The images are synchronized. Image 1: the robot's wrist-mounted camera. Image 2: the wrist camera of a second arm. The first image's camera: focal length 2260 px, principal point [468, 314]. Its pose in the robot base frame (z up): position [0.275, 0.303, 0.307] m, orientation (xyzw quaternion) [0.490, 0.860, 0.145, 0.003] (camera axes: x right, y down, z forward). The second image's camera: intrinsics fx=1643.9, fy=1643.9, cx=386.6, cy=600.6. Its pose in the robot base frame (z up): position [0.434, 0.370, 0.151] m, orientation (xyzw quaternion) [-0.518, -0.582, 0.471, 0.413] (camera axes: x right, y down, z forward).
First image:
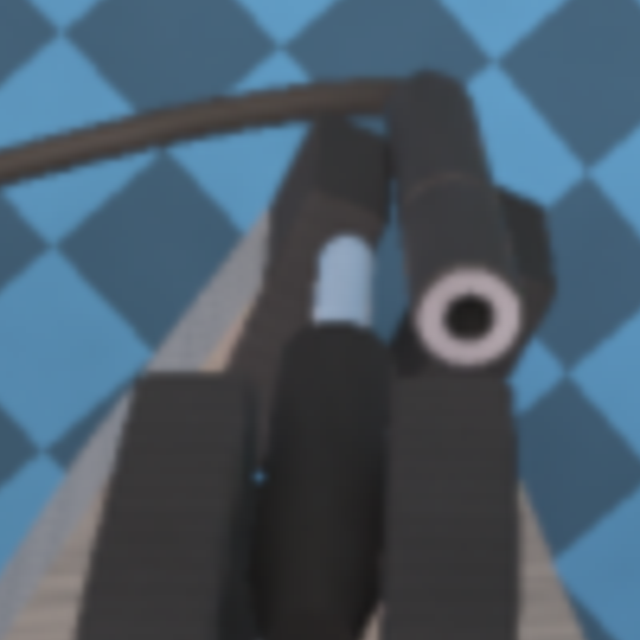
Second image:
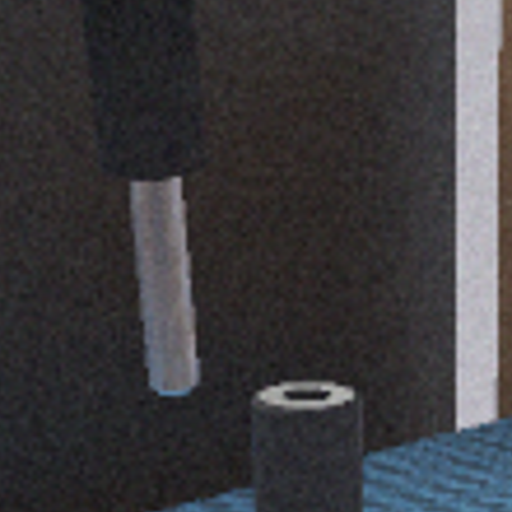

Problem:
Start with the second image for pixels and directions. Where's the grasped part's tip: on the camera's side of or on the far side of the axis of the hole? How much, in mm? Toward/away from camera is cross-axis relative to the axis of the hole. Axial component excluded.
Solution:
Far side, 2 mm
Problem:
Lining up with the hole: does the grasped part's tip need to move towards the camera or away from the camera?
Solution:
Towards
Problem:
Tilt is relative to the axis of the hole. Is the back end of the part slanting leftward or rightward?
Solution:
It slants leftward.
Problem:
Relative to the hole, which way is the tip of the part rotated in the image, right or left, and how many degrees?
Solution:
Right, 2 degrees
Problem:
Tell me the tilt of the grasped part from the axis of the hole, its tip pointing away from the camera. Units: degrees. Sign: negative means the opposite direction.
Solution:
5
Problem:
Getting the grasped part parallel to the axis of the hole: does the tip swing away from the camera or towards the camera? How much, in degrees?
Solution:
Towards, 5°
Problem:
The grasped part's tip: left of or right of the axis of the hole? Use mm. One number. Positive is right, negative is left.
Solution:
-11
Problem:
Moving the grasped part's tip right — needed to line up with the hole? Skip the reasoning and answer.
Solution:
Yes
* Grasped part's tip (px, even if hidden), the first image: [347, 257]
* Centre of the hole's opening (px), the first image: [469, 317]
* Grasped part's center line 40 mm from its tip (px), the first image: [319, 546]
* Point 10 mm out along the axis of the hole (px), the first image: [479, 370]
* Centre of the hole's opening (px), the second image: [306, 395]
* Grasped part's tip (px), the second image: [174, 389]
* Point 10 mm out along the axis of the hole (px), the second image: [304, 272]
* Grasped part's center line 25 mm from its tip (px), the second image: [144, 73]
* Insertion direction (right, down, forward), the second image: [0.00, 0.93, 0.37]
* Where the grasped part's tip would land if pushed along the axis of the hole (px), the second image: [174, 392]
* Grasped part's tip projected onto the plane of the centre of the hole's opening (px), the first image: [347, 256]
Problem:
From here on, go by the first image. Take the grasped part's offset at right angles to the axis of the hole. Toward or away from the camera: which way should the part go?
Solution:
Away from the camera
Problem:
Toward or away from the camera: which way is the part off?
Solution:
Toward the camera
